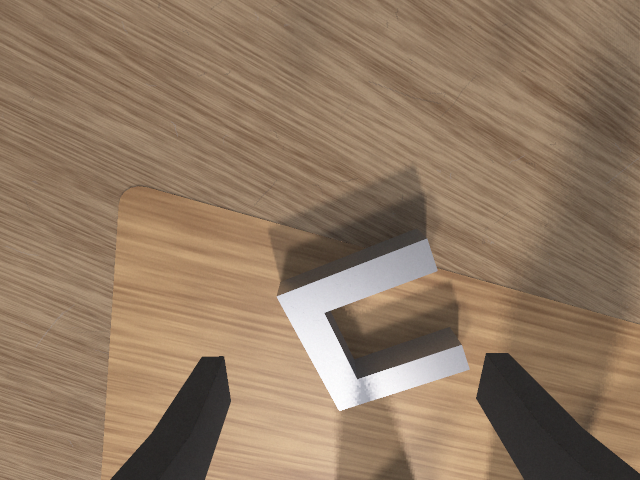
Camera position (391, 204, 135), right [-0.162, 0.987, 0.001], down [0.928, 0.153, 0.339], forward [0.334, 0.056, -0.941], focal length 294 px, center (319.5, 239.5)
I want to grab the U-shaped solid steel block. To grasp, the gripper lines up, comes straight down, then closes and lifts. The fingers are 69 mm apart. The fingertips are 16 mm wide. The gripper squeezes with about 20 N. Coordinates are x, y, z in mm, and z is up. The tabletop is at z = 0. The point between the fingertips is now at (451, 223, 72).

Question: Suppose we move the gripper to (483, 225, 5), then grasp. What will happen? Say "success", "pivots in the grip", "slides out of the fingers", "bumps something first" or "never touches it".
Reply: success
